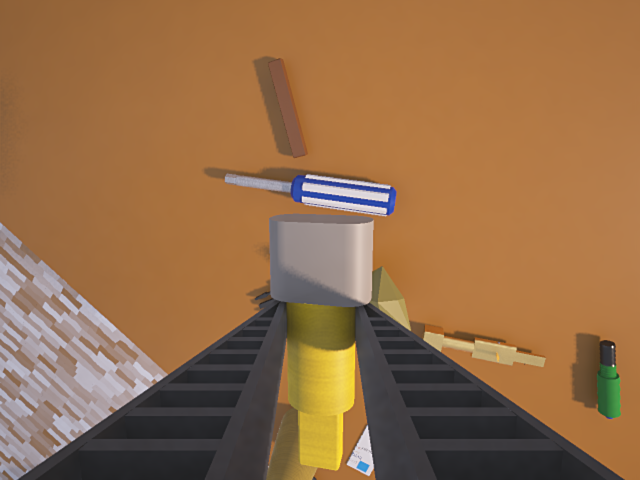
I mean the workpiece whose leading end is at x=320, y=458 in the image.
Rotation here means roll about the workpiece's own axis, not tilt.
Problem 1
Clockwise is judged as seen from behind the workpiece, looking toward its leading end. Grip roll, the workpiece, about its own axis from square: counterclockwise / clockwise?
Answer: Clockwise

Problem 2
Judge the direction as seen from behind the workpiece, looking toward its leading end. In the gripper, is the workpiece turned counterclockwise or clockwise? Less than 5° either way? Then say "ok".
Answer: Clockwise

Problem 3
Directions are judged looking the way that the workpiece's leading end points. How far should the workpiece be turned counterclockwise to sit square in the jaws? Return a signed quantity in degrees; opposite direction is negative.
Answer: 13.0

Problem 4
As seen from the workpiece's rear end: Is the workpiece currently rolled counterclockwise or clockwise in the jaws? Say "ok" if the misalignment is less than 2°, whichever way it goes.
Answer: Clockwise
